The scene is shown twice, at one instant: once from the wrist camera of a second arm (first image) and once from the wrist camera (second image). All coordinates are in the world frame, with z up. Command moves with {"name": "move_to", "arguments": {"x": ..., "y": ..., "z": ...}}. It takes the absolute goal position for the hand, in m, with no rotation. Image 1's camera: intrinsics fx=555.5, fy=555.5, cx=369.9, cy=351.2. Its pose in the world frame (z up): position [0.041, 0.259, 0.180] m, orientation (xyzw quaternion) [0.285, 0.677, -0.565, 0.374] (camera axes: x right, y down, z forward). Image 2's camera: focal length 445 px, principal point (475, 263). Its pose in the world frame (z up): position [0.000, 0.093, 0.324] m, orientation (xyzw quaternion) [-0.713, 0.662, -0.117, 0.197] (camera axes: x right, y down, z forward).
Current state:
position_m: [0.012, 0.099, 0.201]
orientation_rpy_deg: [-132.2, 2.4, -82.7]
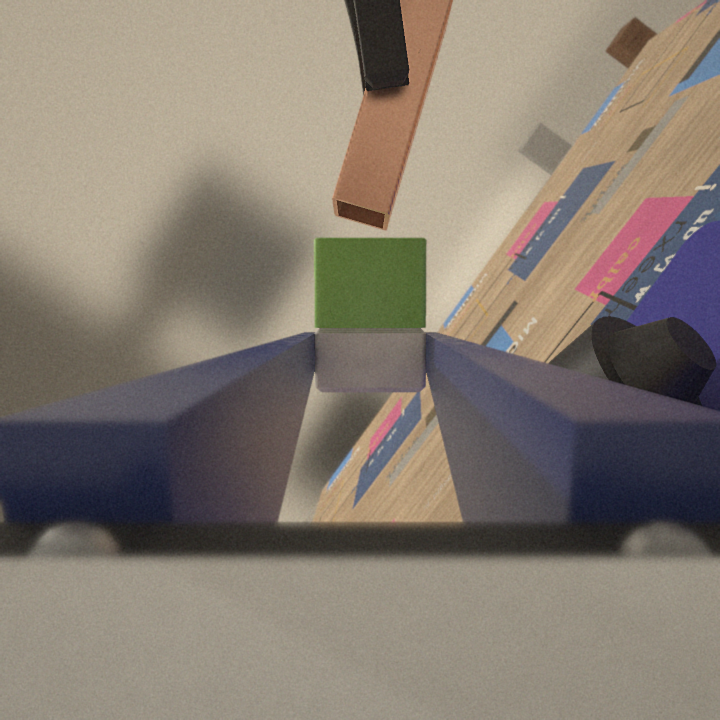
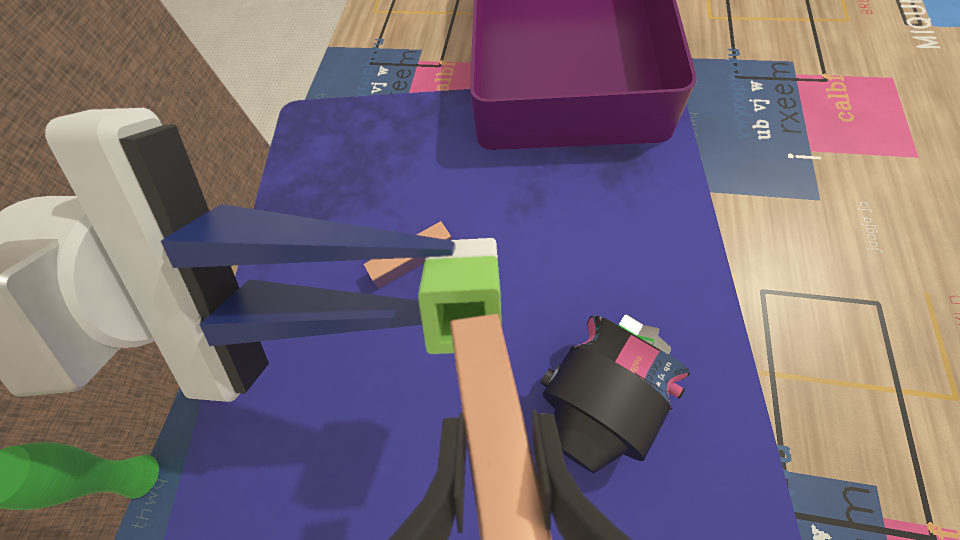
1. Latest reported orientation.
[-132.2, 2.4, -82.7]
